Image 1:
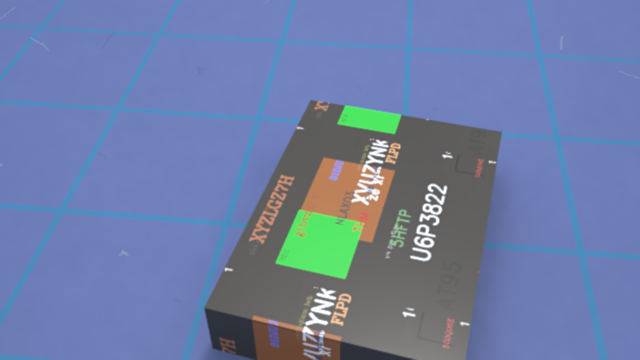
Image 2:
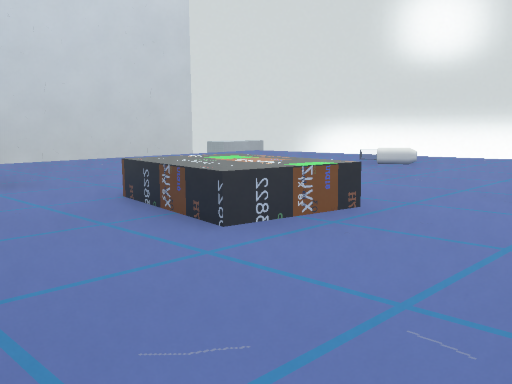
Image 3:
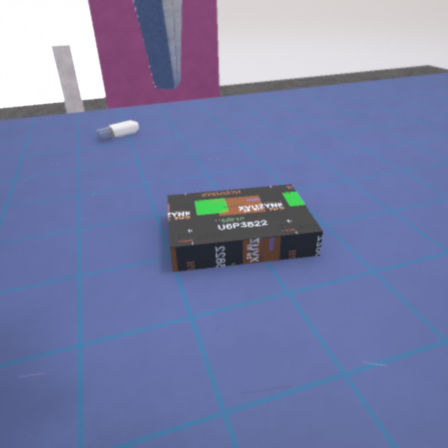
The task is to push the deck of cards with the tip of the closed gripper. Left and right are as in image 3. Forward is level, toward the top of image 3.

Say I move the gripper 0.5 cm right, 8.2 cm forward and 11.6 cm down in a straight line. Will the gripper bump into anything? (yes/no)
yes
